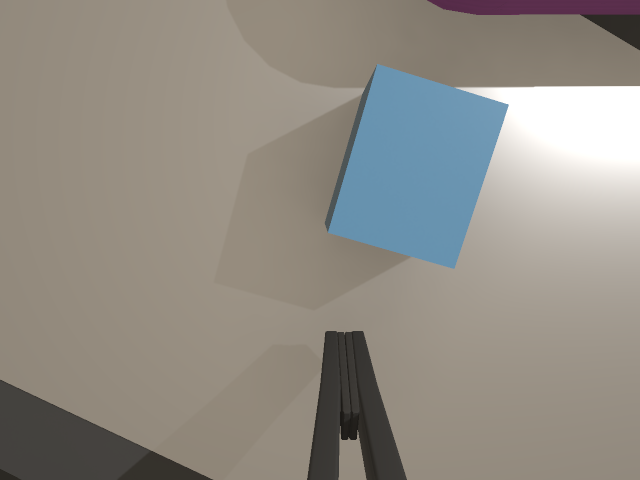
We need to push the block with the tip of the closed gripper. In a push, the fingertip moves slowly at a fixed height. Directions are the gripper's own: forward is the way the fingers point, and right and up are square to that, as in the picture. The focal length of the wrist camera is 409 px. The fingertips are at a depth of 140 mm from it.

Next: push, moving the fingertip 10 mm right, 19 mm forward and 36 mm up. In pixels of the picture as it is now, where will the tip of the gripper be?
[375, 226]

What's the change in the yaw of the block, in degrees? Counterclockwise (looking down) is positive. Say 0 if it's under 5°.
0

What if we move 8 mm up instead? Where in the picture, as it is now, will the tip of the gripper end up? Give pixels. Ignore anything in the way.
[344, 328]

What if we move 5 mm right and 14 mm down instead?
[356, 372]
